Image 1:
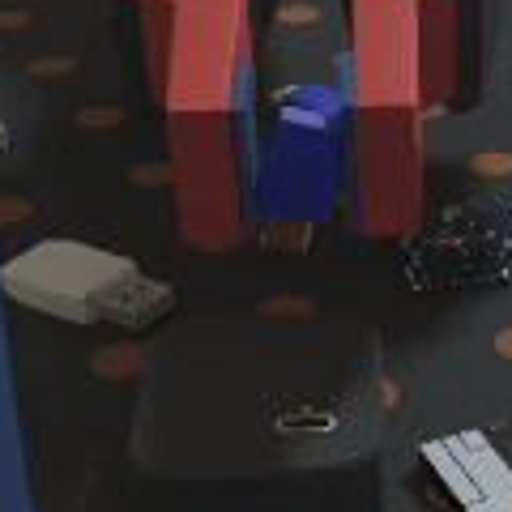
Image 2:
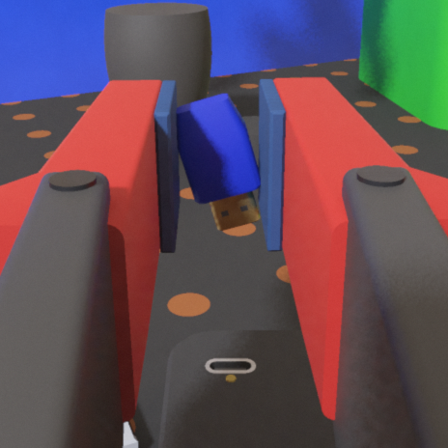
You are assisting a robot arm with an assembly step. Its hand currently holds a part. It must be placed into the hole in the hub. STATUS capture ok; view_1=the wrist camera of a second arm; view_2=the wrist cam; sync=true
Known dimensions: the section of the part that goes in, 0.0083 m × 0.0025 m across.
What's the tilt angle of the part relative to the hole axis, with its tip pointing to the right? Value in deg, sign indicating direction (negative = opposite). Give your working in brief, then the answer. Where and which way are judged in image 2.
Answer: Tip at (239, 224)
20 mm back along its center line: (208, 125)
If it were straight, that would be at (239, 121)
The difference has a component of 30.8 px to the left
At about 5.67 px/mm, that's 30.8 / 5.67 = 5.4 mm
Its top leans asin(5.4 / 20) = 16° that way, so its tip points to the right
=> 16

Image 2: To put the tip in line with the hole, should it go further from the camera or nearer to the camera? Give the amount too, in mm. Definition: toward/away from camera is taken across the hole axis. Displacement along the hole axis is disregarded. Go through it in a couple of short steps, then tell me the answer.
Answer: Image 2: tip at (239, 224), hole at (230, 365)
Image 1: tip at (282, 245), hole at (306, 423)
Let g be the gap along the axis, d the offset away from image 2's camera, and s the offset to the right in image 2
s ≈ 1.7 mm
In image 2 it looks 25.4 mm out along the axis: 0.79 g + 0.61 d = 25.4
In image 1 it looks 30.2 mm out along the axis: 0.82 g - 0.58 d + 0.06 s = 30.2
Solving: g = 34.5 mm, d = -3.1 mm
=> 3.1 mm further

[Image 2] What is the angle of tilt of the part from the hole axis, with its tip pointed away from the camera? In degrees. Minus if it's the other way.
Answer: 0
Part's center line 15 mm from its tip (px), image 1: (300, 168)
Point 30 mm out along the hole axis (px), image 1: (293, 279)
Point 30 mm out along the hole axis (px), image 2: (230, 237)
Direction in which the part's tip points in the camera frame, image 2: [0.29, 0.90, 0.33]
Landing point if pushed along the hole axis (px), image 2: (238, 376)
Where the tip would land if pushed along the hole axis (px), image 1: (297, 413)
